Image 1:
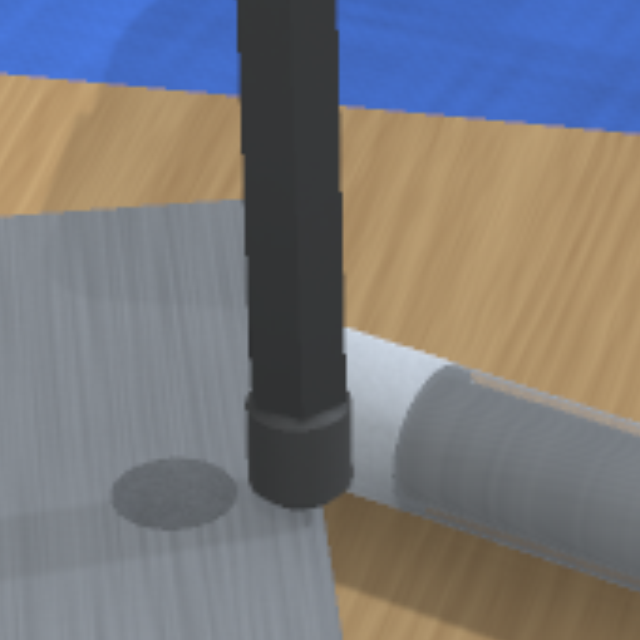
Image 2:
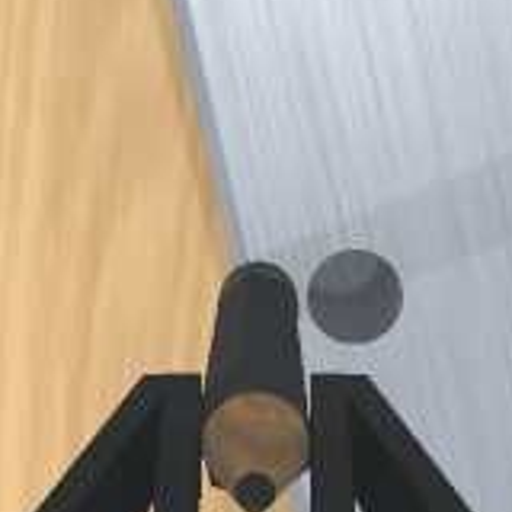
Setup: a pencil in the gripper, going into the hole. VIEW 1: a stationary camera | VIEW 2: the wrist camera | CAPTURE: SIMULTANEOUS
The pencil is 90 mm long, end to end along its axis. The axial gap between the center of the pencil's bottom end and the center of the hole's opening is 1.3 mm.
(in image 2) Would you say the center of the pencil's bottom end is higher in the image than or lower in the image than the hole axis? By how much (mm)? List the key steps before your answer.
Leading end at [258, 299], hole at [355, 297]
Gap along the axis ≈ 1.3 mm
Pushed straight in, it lands at [258, 297]
Its miss has a component of 0.2 px toward the bottom of the picture
Scale that way ≈ 9.49 px/mm
Offset = 0.2 / 9.49 = 0.0 mm
So: 0.0 mm

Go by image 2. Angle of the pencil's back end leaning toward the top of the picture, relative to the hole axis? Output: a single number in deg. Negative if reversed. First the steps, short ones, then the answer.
Leading end at [258, 299]
50 mm back along its center line: [256, 384]
If it were straight, that would be at [256, 384]
The difference has a component of 0.0 px toward the top of the picture
At about 12.64 px/mm, that's 0.0 / 12.64 = 0.0 mm
Its back end leans asin(0.0 / 50) = 0° that way
So: 0

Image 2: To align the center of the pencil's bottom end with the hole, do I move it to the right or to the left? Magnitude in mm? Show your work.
Leading end at [258, 299], hole at [355, 297]
Gap along the axis ≈ 1.3 mm
Pushed straight in, it lands at [258, 297]
Its miss has a component of 96.5 px to the left
Scale that way ≈ 9.53 px/mm
Offset = 96.5 / 9.53 = 10.1 mm
So: Right, 10.1 mm

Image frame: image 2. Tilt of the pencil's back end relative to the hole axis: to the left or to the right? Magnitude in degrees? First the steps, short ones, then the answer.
Leading end at [258, 299]
50 mm back along its center line: [256, 384]
If it were straight, that would be at [256, 384]
The difference has a component of 0.0 px to the right
At about 12.84 px/mm, that's 0.0 / 12.84 = 0.0 mm
Its back end leans asin(0.0 / 50) = 0° that way
So: 0°
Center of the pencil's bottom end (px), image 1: [301, 487]
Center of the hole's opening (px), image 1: [173, 493]
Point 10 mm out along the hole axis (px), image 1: [168, 387]
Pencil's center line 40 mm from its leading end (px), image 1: [287, 38]
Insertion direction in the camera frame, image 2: [-0.04, -0.23, 0.97]
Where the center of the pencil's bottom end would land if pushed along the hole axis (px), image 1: [301, 500]
